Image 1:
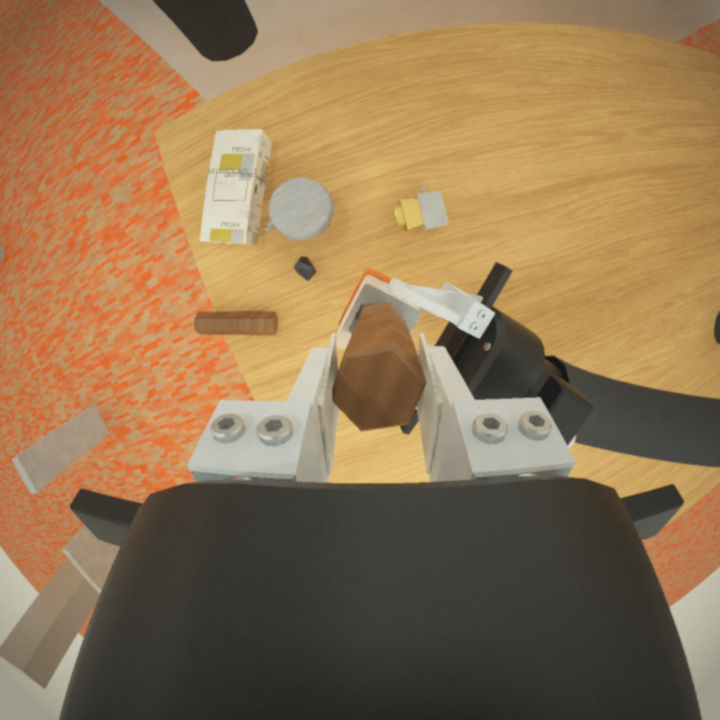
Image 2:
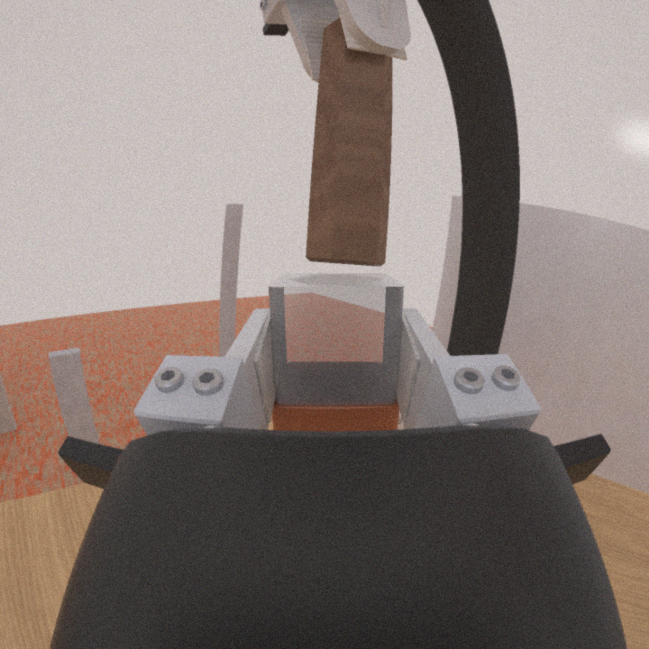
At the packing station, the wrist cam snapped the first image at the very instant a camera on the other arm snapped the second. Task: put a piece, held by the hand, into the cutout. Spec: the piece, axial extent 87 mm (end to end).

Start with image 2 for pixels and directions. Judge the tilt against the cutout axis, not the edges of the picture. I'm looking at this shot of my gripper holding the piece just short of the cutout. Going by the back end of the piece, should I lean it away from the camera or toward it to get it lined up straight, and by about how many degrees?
Toward the camera, 4°

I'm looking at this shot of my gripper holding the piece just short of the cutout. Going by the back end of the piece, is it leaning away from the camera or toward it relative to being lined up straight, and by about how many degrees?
Away from the camera, 4°

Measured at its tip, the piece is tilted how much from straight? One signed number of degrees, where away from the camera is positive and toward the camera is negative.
-4°

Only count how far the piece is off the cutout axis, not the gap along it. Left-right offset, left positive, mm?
-3 mm

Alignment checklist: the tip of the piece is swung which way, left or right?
left
